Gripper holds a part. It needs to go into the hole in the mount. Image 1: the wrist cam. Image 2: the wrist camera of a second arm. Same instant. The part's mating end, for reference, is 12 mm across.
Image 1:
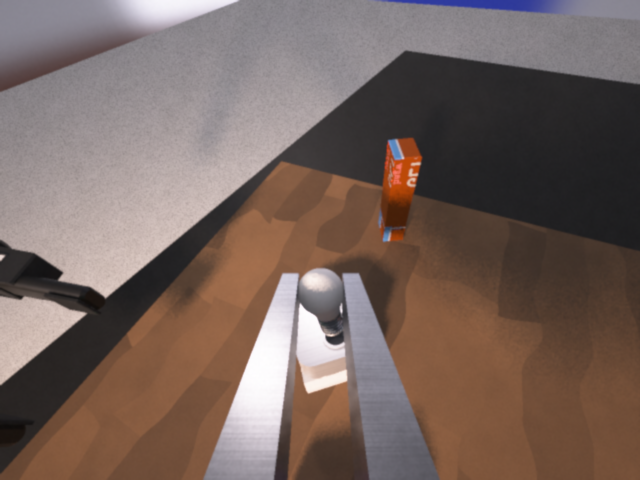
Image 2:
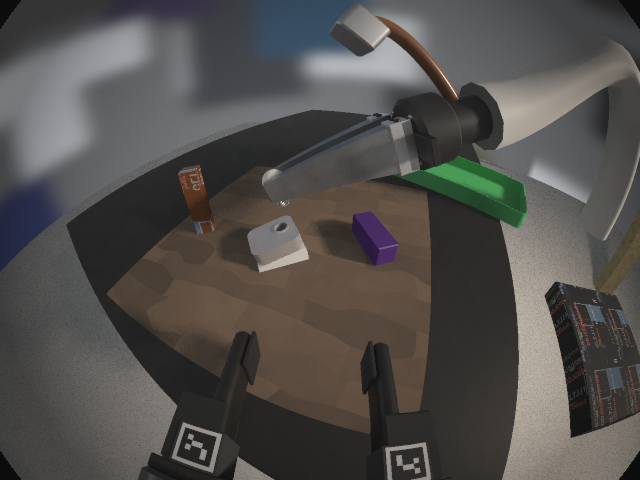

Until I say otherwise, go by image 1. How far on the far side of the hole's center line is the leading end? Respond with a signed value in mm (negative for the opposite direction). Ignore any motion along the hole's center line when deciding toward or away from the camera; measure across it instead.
-10

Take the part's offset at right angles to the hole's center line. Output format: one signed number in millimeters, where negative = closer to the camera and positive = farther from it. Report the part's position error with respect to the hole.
-10
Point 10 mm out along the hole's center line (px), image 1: (333, 324)
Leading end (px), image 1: (332, 326)

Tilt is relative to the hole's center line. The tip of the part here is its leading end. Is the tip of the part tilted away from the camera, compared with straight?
No
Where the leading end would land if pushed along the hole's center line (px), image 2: (291, 223)
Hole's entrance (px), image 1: (335, 335)
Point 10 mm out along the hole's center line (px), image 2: (277, 218)
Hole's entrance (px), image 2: (280, 226)
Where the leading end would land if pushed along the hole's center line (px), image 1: (337, 352)

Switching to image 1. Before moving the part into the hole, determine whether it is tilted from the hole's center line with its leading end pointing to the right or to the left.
Right

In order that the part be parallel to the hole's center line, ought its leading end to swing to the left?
Yes
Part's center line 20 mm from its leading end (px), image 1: (323, 299)
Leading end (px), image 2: (283, 202)
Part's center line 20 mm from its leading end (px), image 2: (275, 185)
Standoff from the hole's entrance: 24 mm
